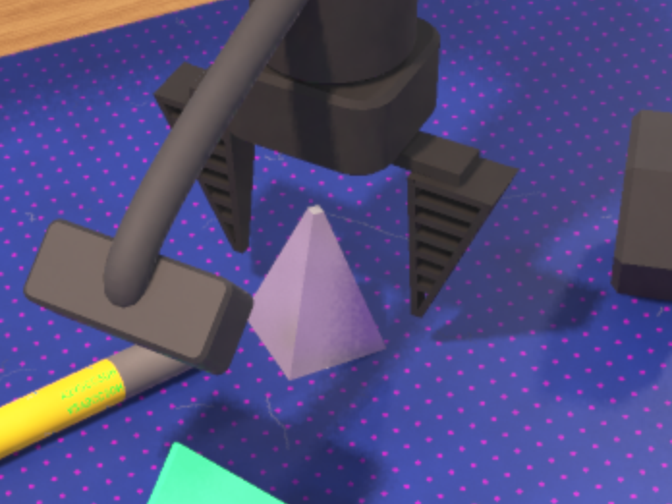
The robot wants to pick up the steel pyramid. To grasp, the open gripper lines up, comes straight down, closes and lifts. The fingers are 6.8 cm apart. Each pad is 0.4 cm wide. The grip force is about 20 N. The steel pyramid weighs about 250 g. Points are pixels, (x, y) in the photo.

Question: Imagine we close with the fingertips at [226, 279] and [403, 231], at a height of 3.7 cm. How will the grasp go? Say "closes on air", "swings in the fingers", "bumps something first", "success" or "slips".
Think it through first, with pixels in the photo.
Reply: Way in: clear.
The fingers overlap it by 2.1 cm from their tips.
Width at the pads: 1.6 cm
Once gripped, the pads press on it about 15° from head-on.
Weight: about 250 g
Center of mass: [314, 298], 0.0 cm horizontally from the middle of where it's gripped
The pads can hold that.
Answer: success
